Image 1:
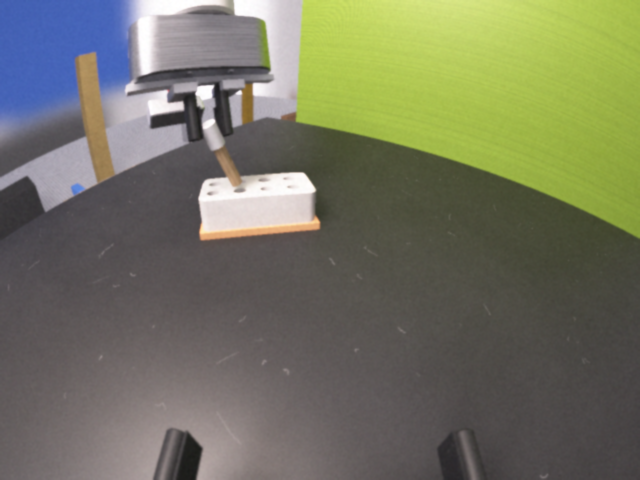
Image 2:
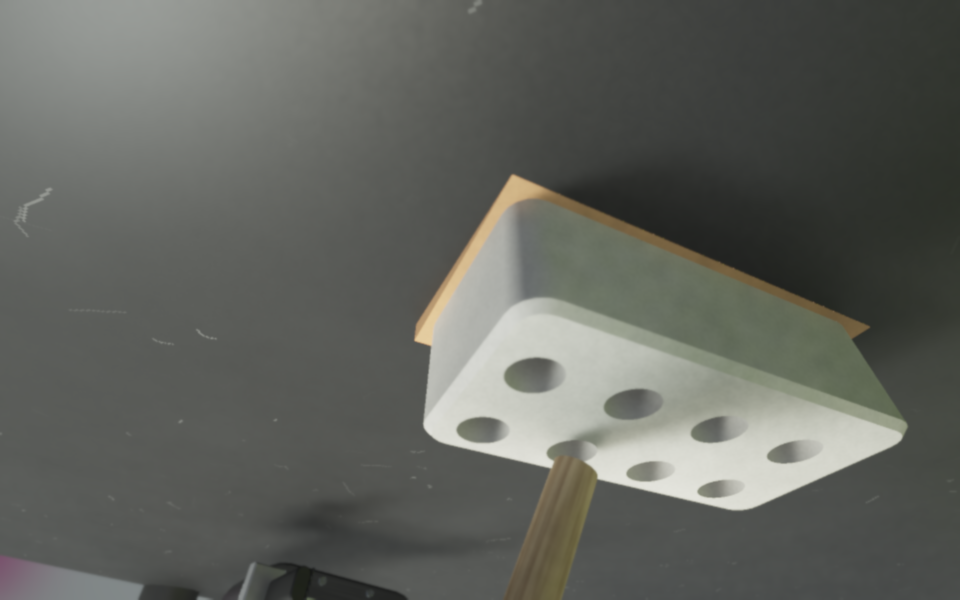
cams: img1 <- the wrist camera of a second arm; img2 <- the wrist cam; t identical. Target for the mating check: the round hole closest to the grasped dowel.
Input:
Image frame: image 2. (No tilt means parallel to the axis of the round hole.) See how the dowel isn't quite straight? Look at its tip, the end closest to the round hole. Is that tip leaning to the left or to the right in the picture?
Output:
Right

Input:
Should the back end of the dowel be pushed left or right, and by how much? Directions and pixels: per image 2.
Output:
Right, 24°

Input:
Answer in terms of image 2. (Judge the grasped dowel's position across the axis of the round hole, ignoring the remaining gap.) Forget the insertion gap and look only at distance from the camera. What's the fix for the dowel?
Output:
Move it away from the camera.

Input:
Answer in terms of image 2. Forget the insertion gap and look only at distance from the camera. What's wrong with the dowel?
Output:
Too close to the camera.
